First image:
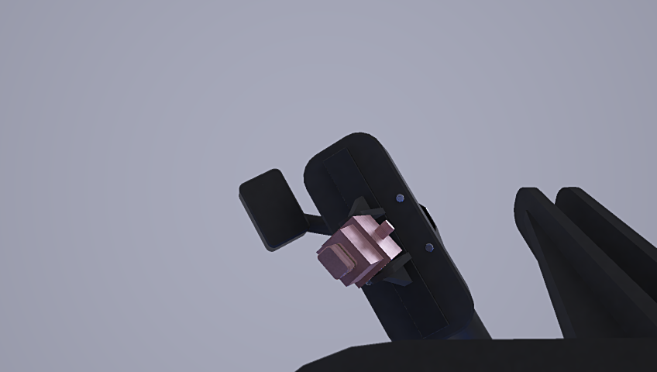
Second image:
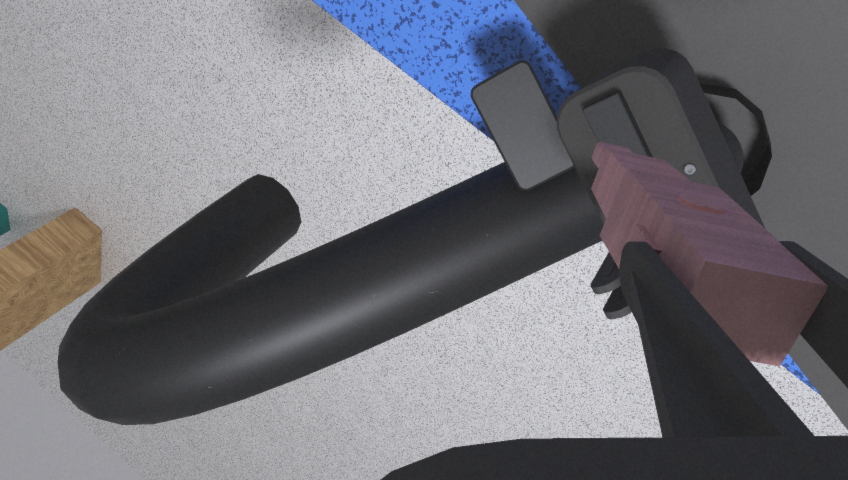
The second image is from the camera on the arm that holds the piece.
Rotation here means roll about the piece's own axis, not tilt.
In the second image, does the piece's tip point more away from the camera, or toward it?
away
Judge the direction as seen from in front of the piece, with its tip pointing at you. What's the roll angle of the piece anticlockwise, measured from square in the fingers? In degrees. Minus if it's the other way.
+13
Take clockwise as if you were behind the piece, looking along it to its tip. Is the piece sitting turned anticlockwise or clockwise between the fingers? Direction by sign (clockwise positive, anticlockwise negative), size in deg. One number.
+13
